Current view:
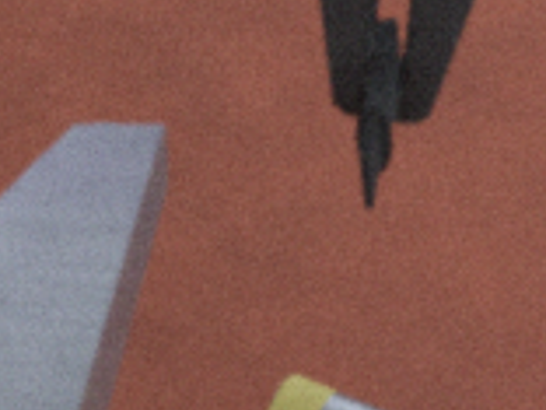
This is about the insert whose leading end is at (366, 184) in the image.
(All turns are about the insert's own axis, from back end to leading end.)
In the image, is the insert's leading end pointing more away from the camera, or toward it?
Toward
